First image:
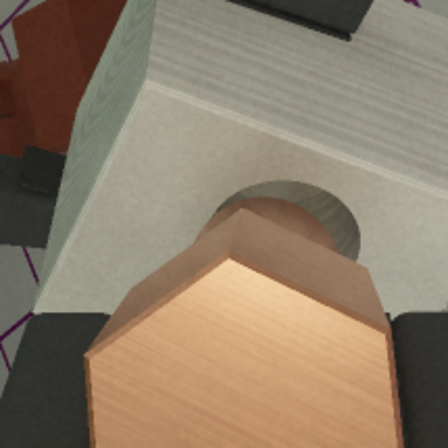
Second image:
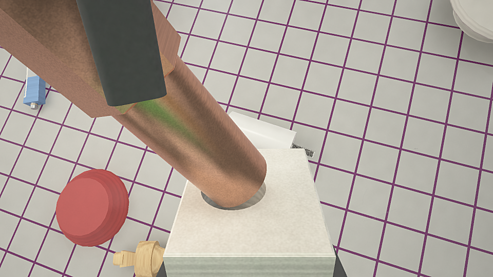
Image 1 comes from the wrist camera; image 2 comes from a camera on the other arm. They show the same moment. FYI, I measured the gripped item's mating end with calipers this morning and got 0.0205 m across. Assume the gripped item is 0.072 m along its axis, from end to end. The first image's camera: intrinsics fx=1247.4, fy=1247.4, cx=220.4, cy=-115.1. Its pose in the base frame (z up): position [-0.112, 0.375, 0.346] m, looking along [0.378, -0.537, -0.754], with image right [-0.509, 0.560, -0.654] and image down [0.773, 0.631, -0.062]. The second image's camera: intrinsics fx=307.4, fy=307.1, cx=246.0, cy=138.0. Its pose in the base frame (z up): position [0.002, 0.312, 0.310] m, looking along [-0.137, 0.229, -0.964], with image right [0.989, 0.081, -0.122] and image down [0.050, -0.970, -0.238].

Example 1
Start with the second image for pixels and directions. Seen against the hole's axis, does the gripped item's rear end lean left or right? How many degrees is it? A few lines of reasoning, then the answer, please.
Tip at (237,177)
50 mm back along its center line: (112,52)
If it were straight, that would be at (230,2)
The difference has a component of 115.3 px left
At about 4.53 px/mm, that's 115.3 / 4.53 = 25.5 mm
Its rear end leans asin(25.5 / 50) = 31° that way, so its tip points right
Final answer: left, 31 degrees
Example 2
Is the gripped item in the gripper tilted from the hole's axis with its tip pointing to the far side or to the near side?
far side
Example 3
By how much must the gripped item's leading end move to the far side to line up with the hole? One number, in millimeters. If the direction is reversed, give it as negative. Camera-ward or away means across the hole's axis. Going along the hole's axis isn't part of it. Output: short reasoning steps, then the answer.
The second image: tip at (237,177), hole at (233,188)
The first image: tip at (264,276), hole at (282,242)
Let g be the gap along the axis, d the offset away from the second image's camera, and s the offset to the right in the second image
s ≈ 1.5 mm
In the second image it looks 3.2 mm out along the axis: 0.79 g + 0.61 d - 0.01 s = 3.2
In the first image it looks -2.6 mm across the axis (right is positive): 0.93 d - 0.36 s = -2.6
Solving: g = 5.8 mm, d = -2.2 mm
Final answer: 2.2
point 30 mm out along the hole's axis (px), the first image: (287,422)
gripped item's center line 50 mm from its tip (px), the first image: (253,366)
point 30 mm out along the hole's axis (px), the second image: (229,102)
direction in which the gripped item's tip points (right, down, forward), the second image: [0.51, 0.61, 0.60]
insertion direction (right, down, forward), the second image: [0.02, 0.88, 0.48]
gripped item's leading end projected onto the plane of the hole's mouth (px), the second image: (238,192)
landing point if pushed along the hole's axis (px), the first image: (264,246)
